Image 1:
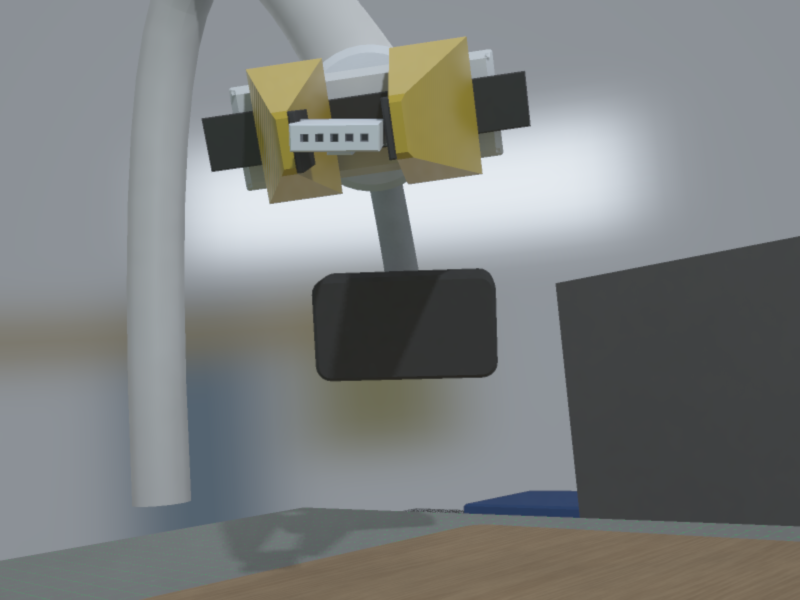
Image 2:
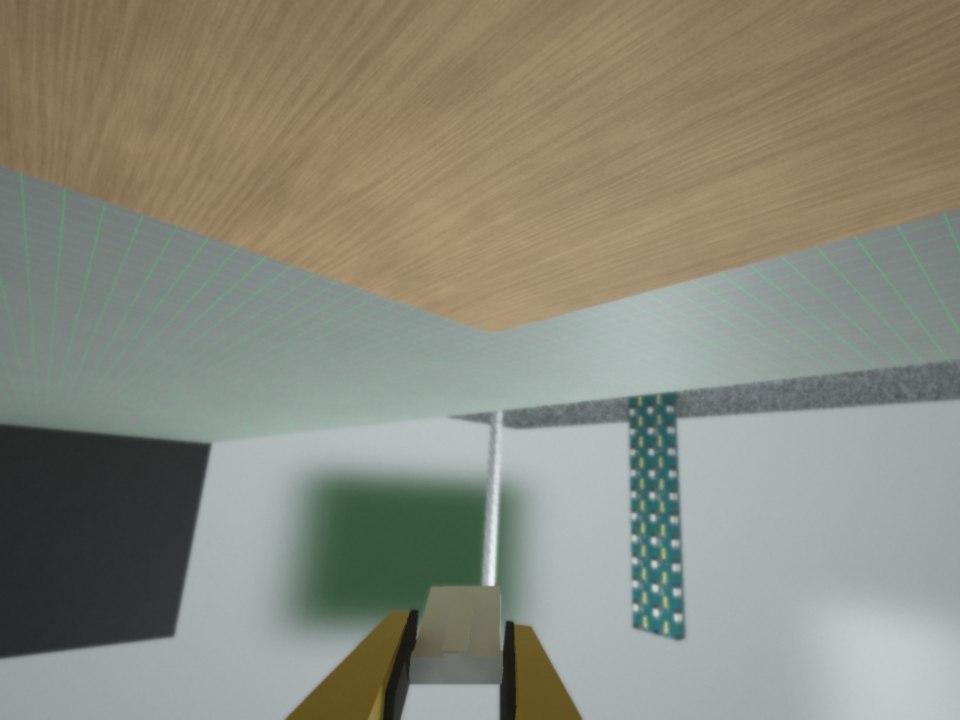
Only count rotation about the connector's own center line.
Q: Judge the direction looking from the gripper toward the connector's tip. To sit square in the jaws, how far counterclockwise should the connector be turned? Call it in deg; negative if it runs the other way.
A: -8
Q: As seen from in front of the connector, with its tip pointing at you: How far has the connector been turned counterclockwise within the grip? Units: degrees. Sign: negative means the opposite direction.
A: -8
